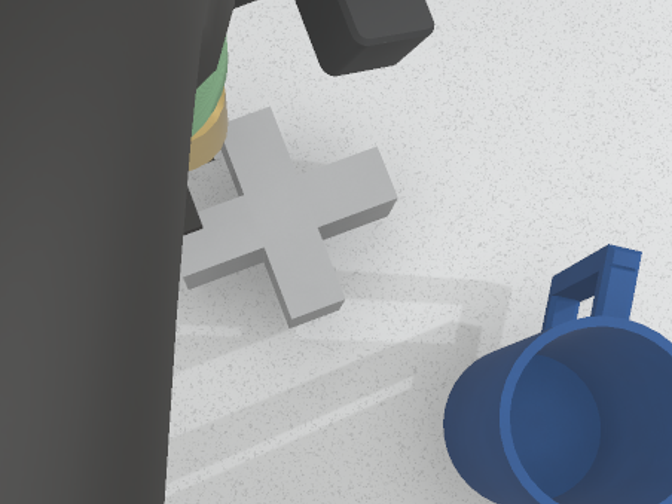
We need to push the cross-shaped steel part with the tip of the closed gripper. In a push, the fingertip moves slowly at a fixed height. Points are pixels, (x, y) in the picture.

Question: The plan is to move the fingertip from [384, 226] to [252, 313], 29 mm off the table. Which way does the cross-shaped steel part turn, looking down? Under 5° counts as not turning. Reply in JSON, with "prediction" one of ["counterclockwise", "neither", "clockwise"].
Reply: {"prediction": "clockwise"}
